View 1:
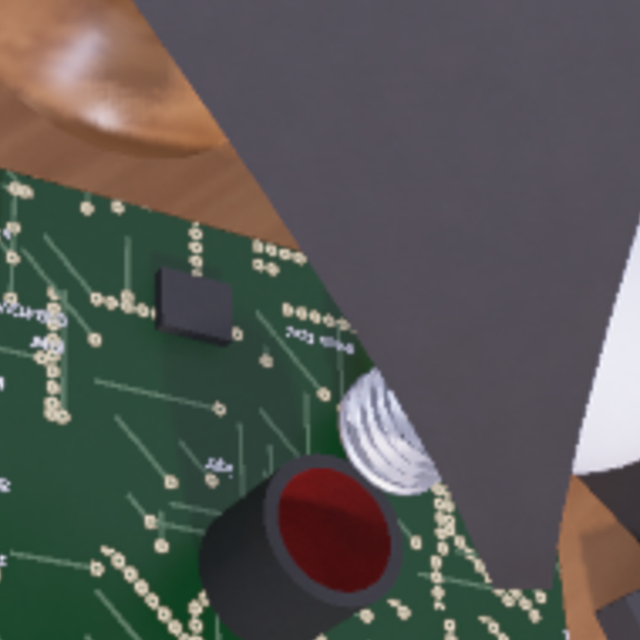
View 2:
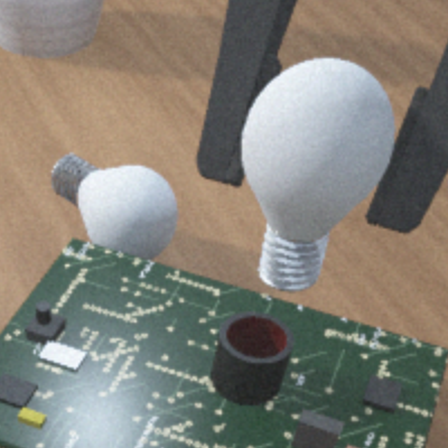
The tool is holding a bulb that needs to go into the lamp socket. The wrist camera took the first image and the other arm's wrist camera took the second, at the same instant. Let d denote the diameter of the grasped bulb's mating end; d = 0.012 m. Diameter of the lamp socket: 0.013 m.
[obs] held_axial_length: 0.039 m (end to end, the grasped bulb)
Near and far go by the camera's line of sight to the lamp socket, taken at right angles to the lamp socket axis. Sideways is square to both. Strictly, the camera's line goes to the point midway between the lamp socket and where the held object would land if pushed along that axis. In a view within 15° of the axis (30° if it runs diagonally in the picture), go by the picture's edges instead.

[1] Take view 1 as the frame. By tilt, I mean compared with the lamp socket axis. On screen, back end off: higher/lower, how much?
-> Lower, 2°
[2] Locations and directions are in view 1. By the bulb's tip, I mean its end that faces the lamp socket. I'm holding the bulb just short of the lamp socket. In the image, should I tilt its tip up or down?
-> Down
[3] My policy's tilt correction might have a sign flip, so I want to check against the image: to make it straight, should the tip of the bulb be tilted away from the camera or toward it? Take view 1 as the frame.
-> The tip should be tilted toward the camera.
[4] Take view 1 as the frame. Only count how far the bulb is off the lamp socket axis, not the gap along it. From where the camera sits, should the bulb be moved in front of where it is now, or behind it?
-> behind
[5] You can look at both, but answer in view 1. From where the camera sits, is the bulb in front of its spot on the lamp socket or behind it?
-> in front
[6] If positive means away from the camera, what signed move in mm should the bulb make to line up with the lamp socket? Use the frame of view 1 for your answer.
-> +0.9 mm
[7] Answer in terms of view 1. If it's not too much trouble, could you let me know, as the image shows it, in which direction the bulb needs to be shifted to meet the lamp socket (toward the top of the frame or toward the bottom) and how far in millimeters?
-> Toward the bottom of the frame, 4.1 mm
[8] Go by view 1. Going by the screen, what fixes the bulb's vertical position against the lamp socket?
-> Bring it lower
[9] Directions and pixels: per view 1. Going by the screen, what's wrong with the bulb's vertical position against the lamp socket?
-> It's high
